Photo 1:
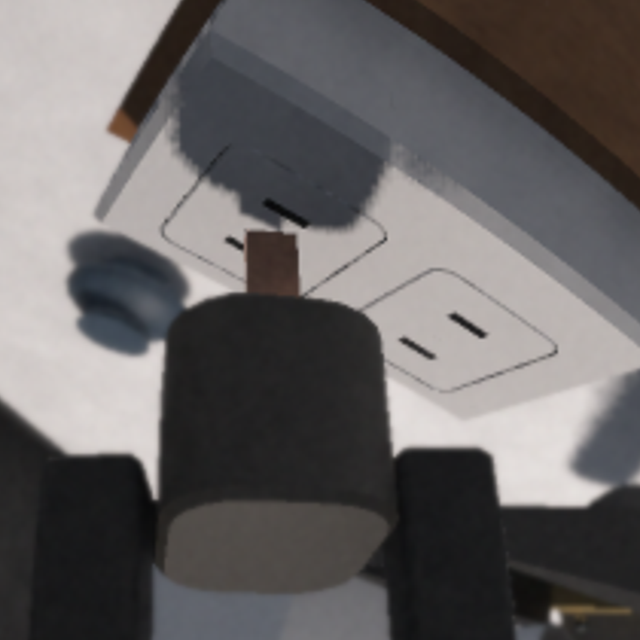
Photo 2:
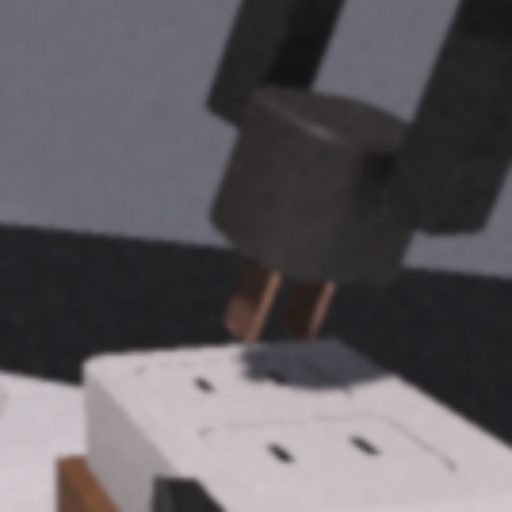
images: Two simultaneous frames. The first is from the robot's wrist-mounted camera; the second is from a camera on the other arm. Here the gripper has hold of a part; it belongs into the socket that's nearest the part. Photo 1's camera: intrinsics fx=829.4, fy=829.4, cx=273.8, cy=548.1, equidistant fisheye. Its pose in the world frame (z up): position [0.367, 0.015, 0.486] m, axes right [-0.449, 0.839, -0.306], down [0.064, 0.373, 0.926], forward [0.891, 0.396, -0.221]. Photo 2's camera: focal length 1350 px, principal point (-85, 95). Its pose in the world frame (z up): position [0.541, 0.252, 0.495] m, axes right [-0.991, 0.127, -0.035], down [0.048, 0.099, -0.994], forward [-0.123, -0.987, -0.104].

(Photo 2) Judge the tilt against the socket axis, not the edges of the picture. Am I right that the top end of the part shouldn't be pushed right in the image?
Yes
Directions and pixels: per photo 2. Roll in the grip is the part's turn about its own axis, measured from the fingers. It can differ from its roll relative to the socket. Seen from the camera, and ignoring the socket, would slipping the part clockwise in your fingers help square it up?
No
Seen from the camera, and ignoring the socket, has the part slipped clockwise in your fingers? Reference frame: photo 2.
Yes
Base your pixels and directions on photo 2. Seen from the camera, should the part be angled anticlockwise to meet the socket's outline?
No
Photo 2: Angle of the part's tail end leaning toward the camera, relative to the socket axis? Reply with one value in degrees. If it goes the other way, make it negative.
7
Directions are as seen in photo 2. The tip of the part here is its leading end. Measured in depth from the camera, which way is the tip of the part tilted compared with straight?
Away from the camera
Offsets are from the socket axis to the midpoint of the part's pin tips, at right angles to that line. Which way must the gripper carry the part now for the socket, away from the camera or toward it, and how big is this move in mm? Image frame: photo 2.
Toward the camera, 1.6 mm.
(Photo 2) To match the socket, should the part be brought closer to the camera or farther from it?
Closer
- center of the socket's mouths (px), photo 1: (265, 232)
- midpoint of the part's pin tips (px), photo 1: (262, 265)
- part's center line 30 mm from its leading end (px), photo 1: (267, 473)
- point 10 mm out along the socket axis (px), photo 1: (242, 290)
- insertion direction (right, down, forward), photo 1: [0.31, -0.93, 0.22]
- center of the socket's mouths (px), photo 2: (240, 382)
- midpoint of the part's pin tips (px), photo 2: (267, 334)
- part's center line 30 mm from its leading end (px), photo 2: (329, 171)
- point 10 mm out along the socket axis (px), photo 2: (240, 324)
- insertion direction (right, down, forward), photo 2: [0.04, 0.99, 0.10]
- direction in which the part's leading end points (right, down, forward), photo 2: [-0.26, 0.92, 0.29]
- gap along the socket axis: 7.9 mm
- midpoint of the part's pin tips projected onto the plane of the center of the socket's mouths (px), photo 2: (267, 380)
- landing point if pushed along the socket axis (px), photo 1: (281, 219)
